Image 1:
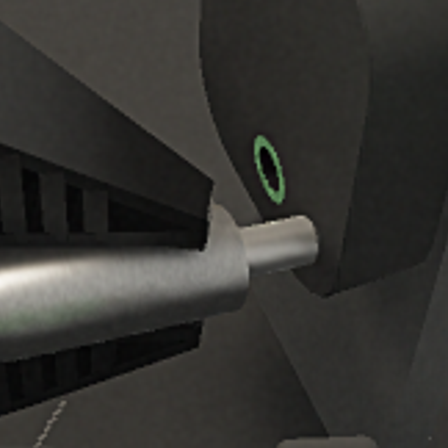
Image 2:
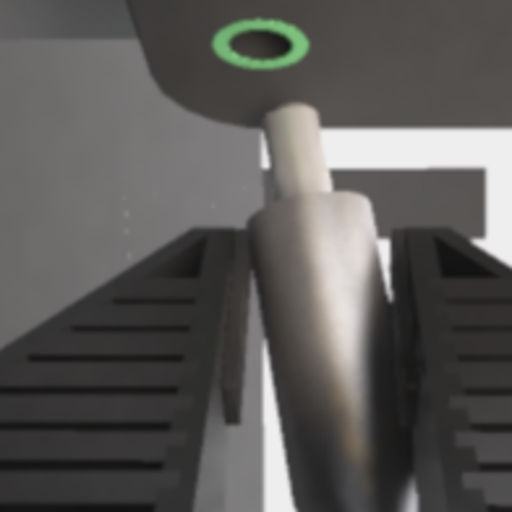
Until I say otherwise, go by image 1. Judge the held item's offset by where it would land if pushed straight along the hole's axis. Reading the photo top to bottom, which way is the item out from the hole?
Toward the bottom
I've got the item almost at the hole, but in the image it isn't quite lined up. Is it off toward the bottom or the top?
bottom
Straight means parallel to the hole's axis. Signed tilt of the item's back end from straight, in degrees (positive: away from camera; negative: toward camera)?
-9°
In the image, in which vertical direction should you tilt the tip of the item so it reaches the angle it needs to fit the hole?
Up
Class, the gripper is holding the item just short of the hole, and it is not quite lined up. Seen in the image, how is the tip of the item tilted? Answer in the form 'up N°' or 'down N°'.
down 6°
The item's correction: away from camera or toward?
Away from the camera.
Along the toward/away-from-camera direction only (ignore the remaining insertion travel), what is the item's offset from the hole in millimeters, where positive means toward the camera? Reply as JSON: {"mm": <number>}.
{"mm": 8.4}
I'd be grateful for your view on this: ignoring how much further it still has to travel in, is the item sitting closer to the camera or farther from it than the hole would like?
closer
